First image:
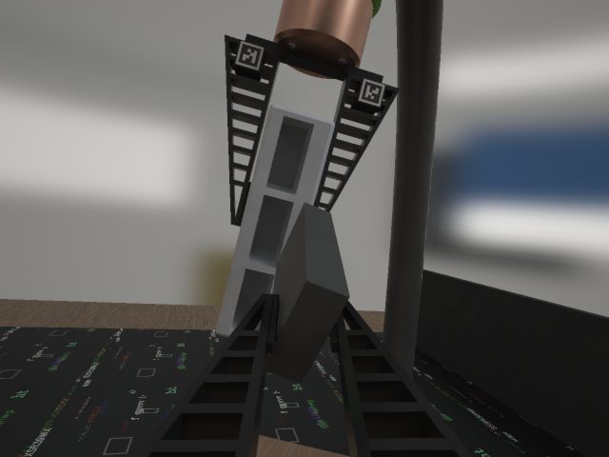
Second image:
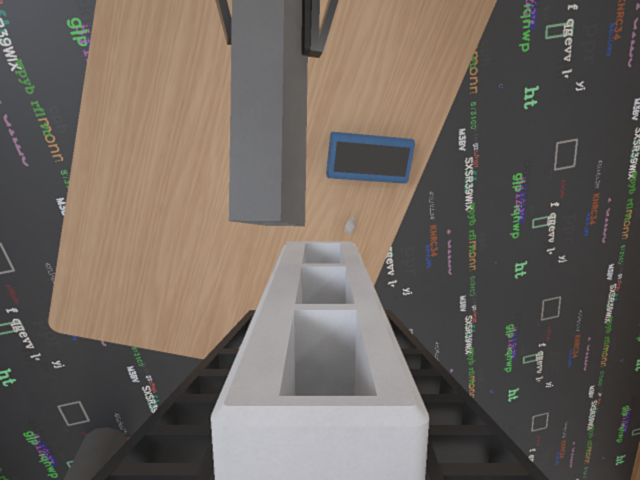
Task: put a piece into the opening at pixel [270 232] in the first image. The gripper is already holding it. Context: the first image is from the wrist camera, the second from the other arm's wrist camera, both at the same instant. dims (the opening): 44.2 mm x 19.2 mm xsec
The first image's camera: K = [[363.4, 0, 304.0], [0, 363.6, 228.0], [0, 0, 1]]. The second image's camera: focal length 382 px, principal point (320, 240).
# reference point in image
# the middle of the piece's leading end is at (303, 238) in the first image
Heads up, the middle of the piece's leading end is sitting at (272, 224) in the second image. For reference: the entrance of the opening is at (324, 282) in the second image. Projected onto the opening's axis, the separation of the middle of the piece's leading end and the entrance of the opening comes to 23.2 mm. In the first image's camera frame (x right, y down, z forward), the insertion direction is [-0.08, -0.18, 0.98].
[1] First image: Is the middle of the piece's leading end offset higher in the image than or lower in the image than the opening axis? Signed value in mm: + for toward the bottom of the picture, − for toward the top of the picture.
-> -0.5

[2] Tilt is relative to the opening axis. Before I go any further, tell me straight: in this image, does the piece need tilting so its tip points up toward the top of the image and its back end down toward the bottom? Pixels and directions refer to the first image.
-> No

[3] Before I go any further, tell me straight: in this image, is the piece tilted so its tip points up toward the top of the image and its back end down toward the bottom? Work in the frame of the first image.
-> Yes

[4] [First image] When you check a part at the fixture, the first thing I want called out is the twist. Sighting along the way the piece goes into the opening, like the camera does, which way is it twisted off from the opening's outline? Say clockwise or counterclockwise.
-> clockwise

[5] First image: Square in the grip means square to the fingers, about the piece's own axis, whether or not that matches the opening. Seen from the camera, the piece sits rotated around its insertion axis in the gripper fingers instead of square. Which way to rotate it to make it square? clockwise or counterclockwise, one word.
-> counterclockwise

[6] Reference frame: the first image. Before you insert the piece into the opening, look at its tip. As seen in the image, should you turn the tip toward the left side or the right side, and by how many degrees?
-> The left side, 4 degrees

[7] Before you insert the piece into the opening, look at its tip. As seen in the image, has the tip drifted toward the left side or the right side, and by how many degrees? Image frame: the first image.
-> The right side, 4 degrees
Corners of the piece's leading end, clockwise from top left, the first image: (304, 201), (330, 212), (301, 272), (276, 262)
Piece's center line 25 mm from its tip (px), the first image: (303, 257)
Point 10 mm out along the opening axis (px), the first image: (270, 235)
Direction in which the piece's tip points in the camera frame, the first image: [-0.01, -0.36, 0.93]
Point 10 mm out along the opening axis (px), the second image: (324, 256)
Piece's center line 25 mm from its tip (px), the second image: (273, 153)
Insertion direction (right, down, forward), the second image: [0.00, 0.98, 0.20]
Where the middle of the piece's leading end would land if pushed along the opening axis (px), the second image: (274, 287)
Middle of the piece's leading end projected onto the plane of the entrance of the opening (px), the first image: (300, 230)

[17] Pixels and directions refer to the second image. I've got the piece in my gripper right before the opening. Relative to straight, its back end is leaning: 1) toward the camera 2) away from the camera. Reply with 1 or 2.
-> 2
